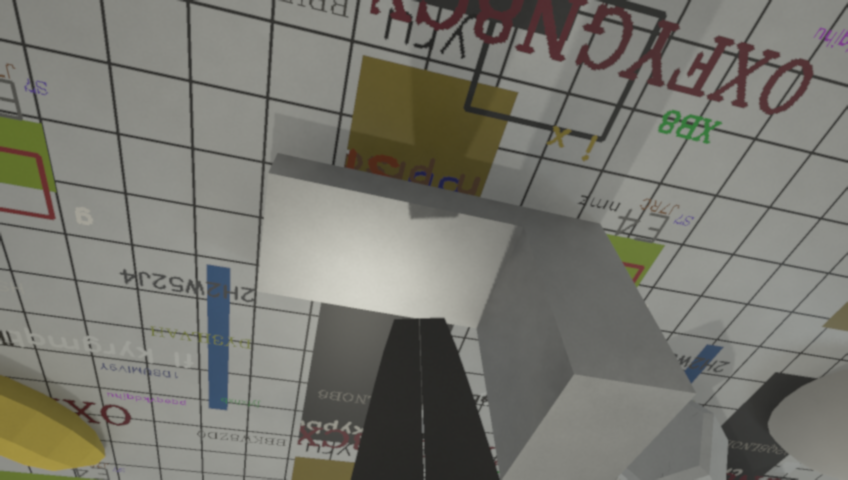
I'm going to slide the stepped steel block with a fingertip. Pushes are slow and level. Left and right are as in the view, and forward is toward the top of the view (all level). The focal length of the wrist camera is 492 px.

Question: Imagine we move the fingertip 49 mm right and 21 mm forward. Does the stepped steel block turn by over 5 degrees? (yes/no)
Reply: yes

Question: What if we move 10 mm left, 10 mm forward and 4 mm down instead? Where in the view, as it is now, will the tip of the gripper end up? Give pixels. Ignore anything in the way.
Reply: [382, 296]

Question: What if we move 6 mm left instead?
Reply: [397, 331]

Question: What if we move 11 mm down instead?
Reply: [418, 305]

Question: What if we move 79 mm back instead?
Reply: [421, 474]

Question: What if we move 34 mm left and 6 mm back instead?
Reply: [304, 348]

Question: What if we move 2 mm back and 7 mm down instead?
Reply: [419, 320]
